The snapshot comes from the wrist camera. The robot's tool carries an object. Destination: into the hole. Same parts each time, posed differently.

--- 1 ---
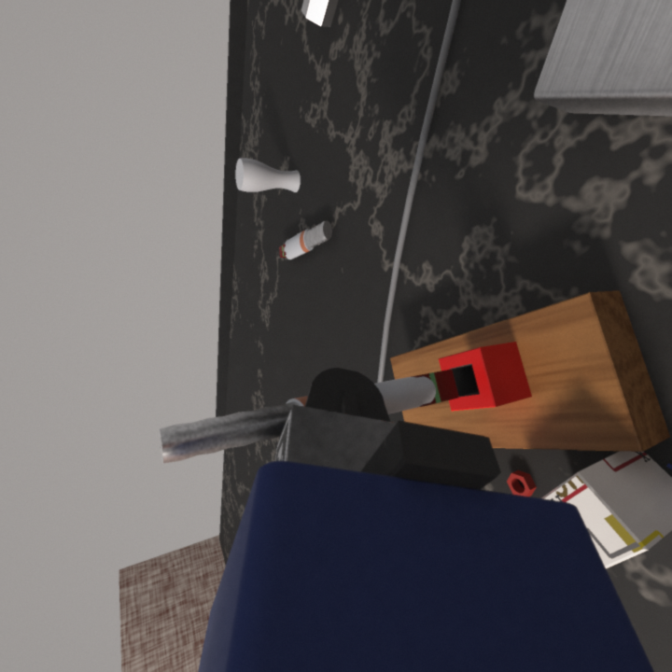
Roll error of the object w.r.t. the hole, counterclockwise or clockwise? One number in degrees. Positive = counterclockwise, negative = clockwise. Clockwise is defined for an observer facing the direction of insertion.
0
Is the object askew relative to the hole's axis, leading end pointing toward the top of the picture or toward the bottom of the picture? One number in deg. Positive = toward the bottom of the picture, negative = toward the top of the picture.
0
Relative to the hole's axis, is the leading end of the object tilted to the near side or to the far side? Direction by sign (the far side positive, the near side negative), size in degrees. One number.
0
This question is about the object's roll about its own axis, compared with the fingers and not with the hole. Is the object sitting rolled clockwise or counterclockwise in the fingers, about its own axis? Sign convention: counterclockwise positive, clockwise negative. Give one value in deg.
-30
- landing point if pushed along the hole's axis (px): (464, 381)

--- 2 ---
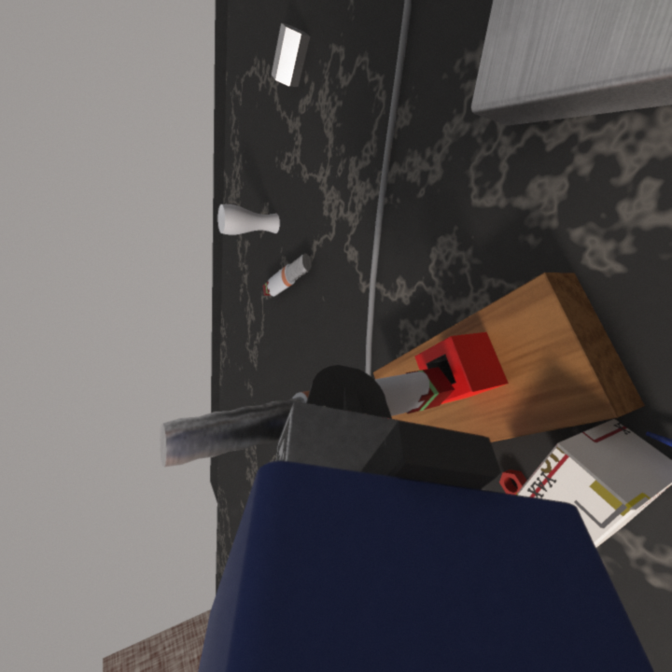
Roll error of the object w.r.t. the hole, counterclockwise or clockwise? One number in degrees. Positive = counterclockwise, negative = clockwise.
+20
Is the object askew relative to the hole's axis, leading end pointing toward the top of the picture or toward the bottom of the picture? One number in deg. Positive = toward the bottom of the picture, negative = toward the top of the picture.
0
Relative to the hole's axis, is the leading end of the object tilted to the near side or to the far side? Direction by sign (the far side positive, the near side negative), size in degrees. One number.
+2
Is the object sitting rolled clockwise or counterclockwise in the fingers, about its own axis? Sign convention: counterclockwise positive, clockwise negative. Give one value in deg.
-1
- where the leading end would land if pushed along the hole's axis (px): (446, 384)

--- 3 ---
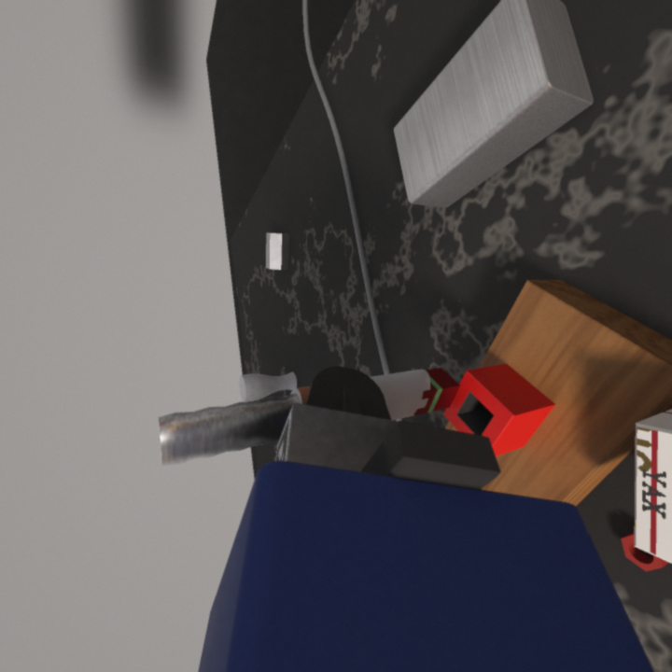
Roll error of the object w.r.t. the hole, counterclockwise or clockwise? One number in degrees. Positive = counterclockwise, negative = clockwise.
+3
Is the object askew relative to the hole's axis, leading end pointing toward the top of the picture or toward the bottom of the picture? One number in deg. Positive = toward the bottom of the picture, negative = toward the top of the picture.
0
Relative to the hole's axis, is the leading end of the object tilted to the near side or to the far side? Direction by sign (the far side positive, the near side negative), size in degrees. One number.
+1
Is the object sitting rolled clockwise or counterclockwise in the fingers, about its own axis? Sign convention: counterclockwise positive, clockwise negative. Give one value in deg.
+13
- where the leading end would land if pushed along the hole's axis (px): (447, 386)

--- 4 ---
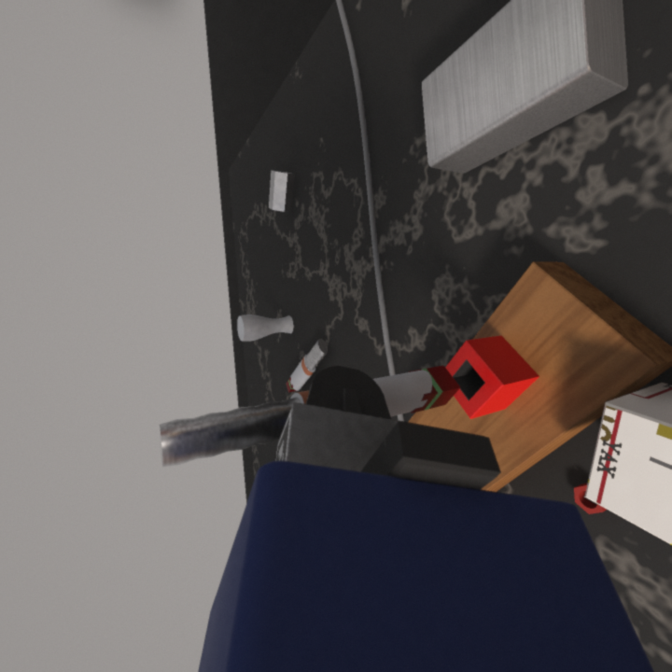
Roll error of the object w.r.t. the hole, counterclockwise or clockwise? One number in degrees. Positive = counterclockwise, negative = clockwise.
0
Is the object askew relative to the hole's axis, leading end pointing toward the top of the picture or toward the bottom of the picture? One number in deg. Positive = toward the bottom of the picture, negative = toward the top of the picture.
0
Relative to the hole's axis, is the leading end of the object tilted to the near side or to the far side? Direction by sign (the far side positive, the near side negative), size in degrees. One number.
0
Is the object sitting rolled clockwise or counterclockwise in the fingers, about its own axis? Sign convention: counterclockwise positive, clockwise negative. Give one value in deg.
0
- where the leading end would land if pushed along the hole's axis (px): (467, 380)

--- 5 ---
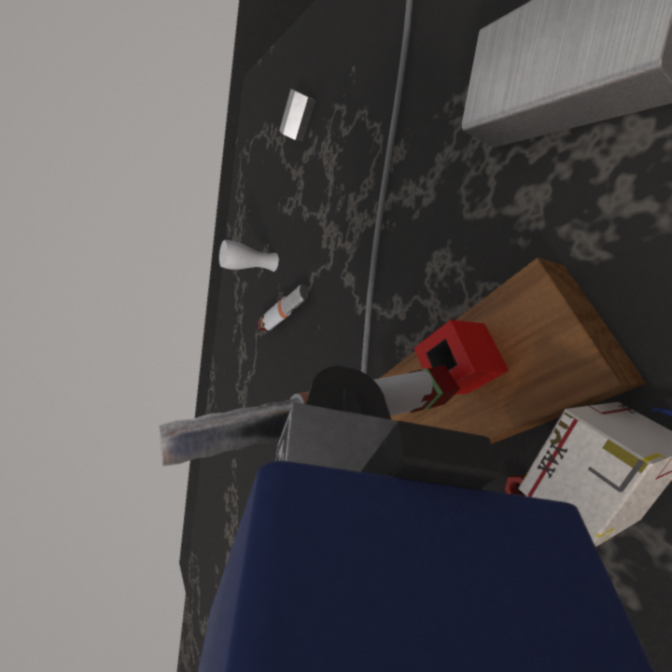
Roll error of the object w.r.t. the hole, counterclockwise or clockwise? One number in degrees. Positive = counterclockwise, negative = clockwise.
+10
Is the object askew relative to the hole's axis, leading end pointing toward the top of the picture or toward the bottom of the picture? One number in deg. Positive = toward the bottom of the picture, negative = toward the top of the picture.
-7
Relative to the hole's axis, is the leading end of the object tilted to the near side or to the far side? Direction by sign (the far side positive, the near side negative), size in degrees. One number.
-4
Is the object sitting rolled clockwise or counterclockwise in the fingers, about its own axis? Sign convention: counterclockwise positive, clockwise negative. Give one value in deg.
-4
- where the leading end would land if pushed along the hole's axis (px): (451, 384)

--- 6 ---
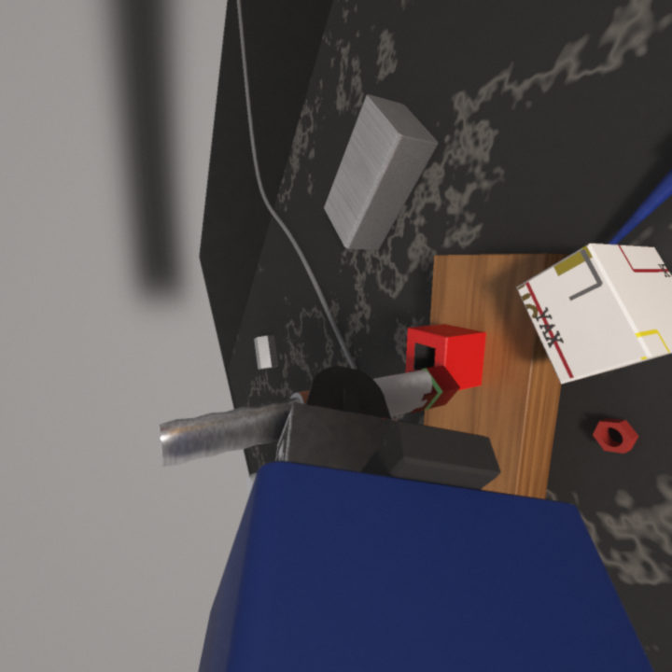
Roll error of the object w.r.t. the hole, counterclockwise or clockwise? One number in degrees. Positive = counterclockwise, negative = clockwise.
-35
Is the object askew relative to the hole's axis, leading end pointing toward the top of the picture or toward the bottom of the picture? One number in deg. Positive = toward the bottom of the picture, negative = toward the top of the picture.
0
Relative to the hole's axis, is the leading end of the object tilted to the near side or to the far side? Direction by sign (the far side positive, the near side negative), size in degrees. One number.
0
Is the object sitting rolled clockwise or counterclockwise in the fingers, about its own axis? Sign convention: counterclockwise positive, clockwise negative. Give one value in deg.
0
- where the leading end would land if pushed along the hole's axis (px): (445, 384)
